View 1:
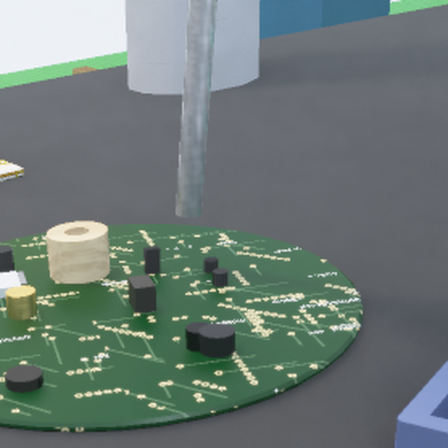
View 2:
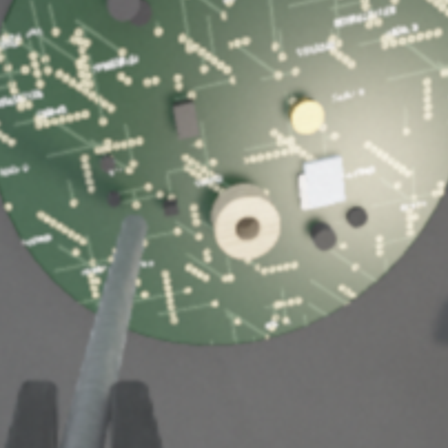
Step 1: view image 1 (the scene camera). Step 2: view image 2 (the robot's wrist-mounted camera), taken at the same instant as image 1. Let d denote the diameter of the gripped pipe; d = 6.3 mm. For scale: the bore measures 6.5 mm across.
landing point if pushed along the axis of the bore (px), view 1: (188,225)
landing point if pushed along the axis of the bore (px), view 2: (134,223)
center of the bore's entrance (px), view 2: (247,228)
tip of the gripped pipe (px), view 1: (188,213)
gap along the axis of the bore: 3 mm
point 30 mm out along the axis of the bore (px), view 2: (264,272)
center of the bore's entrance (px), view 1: (76,231)
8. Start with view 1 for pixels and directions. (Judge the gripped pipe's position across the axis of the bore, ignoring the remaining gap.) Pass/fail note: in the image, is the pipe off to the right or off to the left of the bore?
Off to the right
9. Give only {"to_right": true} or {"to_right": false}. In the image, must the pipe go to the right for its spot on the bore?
{"to_right": false}
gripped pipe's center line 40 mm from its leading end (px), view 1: (199,46)
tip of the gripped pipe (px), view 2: (134,227)
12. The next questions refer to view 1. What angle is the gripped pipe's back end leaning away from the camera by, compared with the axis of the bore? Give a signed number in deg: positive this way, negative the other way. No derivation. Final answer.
-0.5
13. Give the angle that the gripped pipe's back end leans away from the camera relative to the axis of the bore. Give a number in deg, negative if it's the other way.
-0.5
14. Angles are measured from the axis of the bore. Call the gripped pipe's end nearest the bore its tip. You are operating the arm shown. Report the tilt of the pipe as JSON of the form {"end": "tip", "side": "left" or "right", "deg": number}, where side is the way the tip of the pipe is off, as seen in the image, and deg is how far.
{"end": "tip", "side": "left", "deg": 4.6}
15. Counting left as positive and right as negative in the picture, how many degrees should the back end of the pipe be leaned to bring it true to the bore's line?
4.6°
